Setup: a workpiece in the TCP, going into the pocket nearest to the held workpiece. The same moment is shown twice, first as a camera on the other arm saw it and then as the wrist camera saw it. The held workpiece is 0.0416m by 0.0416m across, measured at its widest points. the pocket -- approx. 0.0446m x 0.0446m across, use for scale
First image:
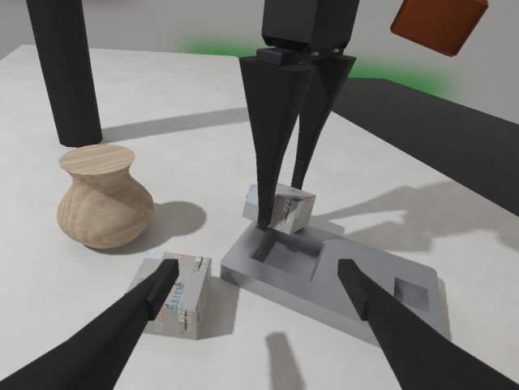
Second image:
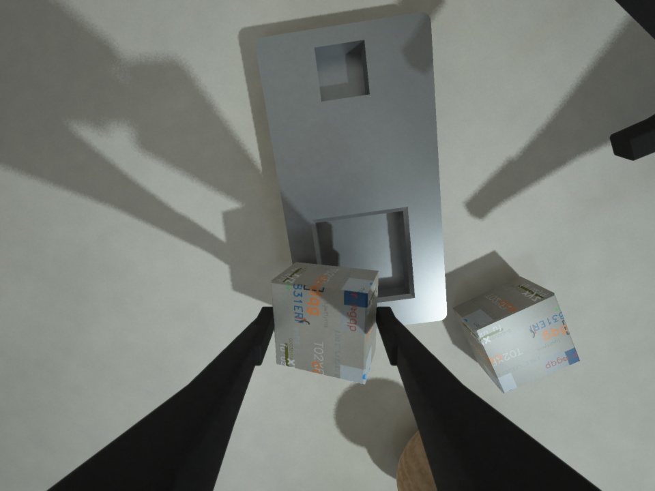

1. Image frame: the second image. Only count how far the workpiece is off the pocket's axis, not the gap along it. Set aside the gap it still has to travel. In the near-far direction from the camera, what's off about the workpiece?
It's too far from the camera.
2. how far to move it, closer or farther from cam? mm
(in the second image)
closer, 17 mm
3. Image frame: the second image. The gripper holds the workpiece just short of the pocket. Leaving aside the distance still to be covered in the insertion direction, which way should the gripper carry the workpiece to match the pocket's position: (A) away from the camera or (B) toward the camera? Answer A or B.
B
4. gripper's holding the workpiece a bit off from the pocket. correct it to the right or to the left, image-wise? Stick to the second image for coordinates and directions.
to the right
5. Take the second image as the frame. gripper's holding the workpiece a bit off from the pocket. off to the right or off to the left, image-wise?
to the left
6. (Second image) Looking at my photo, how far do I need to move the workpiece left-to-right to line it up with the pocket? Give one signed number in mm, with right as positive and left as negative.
+19 mm
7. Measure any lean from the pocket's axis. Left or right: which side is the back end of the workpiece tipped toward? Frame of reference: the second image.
Left
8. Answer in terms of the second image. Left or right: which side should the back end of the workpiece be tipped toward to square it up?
Right
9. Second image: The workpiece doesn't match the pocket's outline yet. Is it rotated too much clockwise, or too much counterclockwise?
It's rotated too much clockwise.
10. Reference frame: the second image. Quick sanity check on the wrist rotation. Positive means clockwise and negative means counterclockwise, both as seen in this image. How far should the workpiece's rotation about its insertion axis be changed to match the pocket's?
-8°
